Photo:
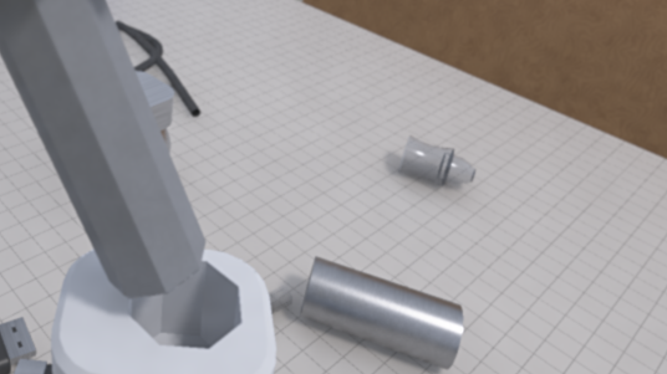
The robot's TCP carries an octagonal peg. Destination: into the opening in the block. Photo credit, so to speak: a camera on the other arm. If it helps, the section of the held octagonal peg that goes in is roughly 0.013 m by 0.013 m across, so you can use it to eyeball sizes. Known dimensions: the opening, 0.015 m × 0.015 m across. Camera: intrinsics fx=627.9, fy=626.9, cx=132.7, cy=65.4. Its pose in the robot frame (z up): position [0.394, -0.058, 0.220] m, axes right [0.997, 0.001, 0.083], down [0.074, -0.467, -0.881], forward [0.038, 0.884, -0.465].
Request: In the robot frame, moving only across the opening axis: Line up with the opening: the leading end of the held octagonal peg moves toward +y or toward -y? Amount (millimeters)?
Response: -y, 1.7 mm
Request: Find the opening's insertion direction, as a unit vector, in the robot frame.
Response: [0.07, 0.00, -1.00]
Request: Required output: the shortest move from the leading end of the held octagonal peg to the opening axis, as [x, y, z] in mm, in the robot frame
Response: [3.6, -1.7, 0.3]
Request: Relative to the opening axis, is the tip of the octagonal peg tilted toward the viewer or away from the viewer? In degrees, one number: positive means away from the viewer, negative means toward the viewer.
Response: -7
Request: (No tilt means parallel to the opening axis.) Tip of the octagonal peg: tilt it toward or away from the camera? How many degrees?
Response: Away, 7°
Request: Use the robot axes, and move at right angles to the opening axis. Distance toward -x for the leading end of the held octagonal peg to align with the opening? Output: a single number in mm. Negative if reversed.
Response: -3.6
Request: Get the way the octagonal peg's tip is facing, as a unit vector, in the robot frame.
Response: [0.44, -0.16, -0.88]
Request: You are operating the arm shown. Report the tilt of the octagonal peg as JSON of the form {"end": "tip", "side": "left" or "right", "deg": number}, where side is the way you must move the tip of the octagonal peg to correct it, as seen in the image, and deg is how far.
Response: {"end": "tip", "side": "left", "deg": 23}
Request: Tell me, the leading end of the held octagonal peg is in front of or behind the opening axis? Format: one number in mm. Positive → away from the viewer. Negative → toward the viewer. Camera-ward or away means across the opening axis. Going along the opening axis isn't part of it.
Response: 1.4
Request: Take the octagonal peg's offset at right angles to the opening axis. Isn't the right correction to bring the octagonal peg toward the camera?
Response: Yes
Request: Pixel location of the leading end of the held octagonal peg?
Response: [158, 264]
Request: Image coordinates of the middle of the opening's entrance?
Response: [184, 299]
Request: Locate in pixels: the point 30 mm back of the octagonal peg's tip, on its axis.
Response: [70, 67]
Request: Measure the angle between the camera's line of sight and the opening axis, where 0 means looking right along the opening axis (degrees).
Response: 42°
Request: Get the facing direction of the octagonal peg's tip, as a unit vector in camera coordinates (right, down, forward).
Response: [0.37, 0.89, 0.28]
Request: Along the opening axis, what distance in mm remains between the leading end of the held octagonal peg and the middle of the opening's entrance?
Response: 4.8 mm
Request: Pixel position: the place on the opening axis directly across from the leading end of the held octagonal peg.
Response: [186, 274]
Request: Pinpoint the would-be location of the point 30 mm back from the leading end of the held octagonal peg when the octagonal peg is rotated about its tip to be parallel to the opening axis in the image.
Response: [167, 66]
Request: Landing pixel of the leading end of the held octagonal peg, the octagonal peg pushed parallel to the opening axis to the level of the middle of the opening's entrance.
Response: [157, 289]
